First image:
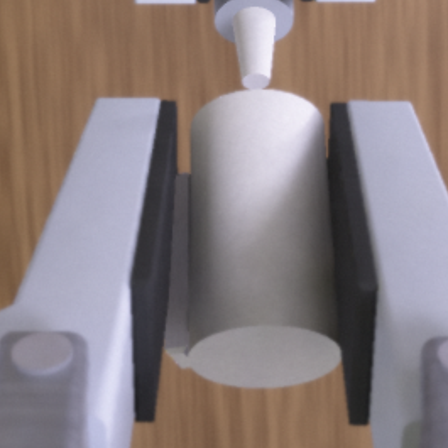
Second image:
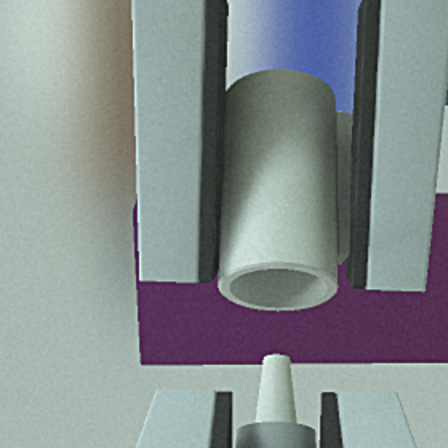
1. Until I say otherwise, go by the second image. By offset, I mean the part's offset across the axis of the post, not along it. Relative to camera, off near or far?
Near

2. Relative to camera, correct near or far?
Far
